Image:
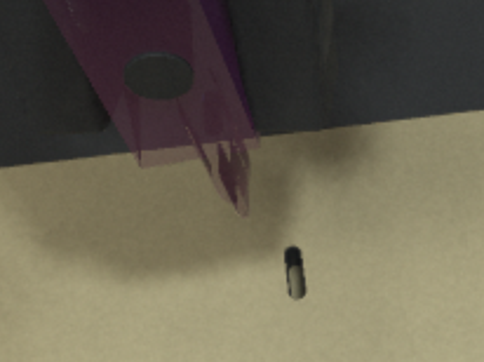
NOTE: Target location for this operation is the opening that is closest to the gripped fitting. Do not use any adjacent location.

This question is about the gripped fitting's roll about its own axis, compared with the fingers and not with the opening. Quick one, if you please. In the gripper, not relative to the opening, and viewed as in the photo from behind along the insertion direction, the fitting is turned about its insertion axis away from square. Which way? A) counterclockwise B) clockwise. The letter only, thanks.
A

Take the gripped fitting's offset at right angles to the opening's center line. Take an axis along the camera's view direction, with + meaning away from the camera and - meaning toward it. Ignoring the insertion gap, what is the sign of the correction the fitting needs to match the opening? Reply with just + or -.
-

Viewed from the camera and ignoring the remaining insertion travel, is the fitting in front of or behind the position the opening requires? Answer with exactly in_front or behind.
behind

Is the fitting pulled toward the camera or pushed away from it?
pushed

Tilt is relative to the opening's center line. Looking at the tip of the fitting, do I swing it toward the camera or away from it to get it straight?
Away

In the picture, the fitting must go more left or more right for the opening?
More right

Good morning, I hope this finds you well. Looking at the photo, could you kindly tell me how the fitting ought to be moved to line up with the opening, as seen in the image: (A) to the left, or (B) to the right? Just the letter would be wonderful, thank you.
B

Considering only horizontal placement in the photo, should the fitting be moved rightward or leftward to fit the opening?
It should be moved rightward.

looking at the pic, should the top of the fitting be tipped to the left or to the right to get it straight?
right
